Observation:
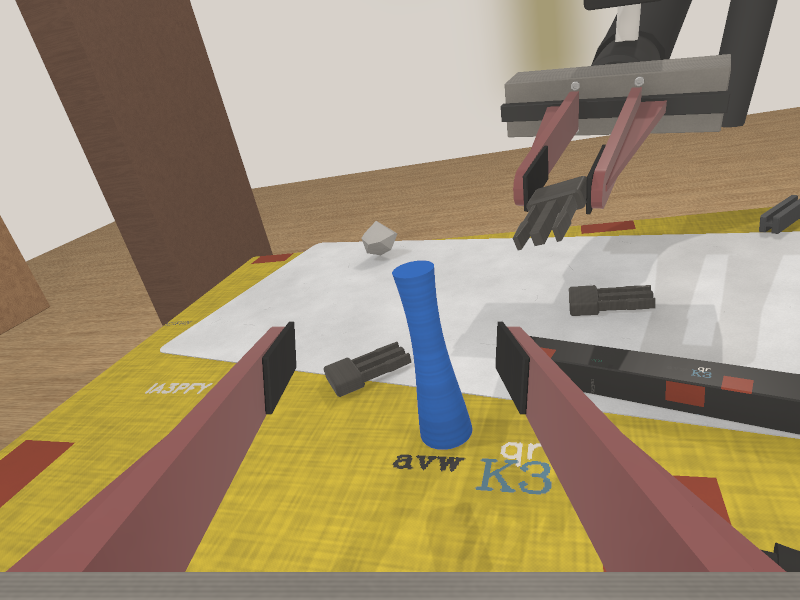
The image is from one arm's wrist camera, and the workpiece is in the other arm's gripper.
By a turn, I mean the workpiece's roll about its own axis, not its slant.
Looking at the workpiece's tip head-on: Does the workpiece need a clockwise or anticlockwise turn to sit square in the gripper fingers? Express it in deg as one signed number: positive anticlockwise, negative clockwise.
-18.3
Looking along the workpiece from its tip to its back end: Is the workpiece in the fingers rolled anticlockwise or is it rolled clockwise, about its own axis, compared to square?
anticlockwise
